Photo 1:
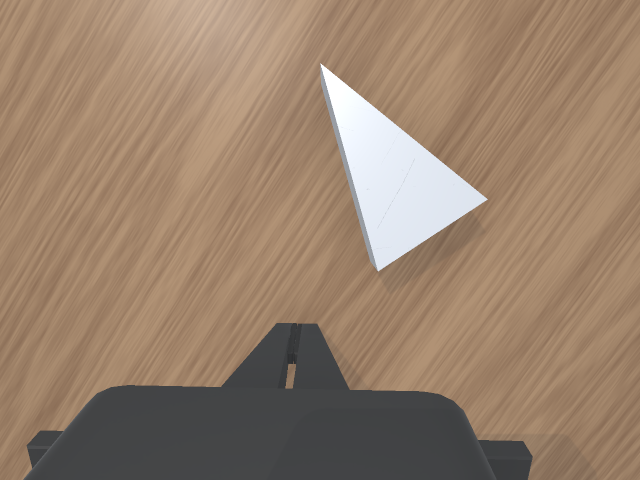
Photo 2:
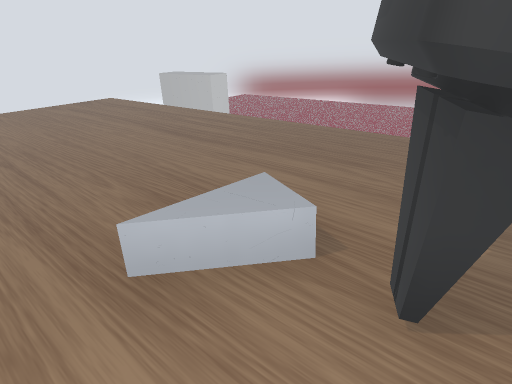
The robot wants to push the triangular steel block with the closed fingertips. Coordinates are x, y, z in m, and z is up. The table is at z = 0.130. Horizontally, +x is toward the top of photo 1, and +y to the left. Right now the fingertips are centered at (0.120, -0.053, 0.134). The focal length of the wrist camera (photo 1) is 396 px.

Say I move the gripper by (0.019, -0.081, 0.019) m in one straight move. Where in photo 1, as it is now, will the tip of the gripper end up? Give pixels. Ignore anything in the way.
(516, 294)

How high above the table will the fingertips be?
0.023 m

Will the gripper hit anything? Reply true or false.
false
